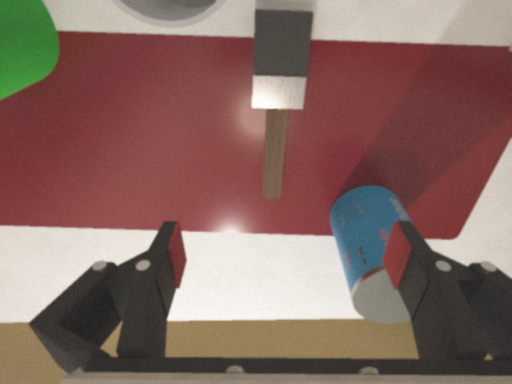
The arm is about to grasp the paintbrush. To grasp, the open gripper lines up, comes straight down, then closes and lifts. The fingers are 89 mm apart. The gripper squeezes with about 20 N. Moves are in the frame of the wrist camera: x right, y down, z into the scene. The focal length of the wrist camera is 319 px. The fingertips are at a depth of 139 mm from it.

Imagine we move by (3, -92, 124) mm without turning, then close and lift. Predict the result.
The fingers miss it, and close on air.

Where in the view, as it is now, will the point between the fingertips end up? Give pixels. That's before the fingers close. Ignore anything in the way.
(275, 106)

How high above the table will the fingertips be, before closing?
18 mm
